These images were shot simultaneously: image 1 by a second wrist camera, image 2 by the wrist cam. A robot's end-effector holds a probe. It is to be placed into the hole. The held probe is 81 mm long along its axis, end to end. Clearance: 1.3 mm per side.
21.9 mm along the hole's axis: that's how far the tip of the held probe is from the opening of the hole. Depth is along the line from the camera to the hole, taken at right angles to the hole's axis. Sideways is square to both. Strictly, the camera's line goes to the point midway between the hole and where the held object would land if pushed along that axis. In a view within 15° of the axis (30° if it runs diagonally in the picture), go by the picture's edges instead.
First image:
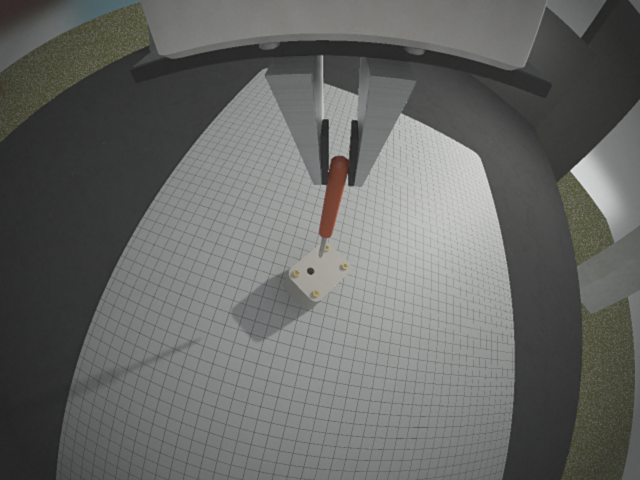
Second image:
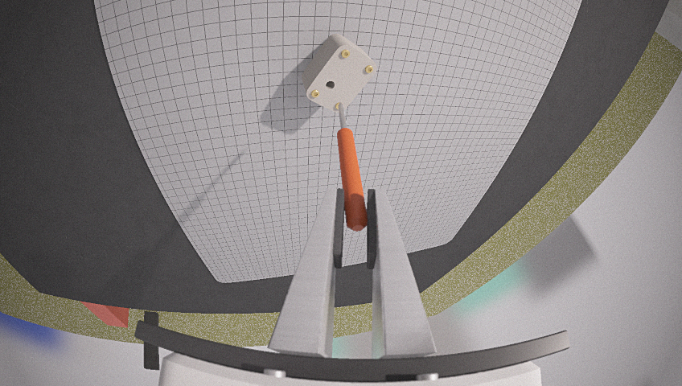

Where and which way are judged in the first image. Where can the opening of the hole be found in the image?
x=310, y=271
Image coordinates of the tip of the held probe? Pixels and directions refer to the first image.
x=320, y=258
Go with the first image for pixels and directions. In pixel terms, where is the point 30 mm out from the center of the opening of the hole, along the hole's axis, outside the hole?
x=322, y=252
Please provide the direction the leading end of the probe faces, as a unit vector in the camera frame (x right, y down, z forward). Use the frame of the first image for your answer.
[-0.10, 0.51, 0.85]
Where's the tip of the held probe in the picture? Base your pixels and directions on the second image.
x=340, y=102
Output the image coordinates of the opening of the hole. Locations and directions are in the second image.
x=330, y=85
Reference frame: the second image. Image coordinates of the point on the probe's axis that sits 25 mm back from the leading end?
x=343, y=128
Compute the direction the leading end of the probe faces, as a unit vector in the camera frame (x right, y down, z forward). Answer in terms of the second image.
[-0.07, -0.76, 0.65]
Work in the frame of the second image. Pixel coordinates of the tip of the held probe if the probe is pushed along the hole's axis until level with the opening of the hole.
x=331, y=84
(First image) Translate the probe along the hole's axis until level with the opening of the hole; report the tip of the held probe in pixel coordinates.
x=311, y=271
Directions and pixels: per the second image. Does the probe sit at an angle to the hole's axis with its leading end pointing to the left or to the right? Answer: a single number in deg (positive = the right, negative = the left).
9
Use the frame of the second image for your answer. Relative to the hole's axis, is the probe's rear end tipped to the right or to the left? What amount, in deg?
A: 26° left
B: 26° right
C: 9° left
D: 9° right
C
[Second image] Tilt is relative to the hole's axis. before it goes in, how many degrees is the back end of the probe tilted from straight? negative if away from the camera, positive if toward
+4°
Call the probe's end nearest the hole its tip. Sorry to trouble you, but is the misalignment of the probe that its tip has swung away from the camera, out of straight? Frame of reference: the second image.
Yes
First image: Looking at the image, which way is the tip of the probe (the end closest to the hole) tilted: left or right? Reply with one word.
right
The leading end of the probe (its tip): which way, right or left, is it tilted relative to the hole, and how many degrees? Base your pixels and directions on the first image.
Right, 10°
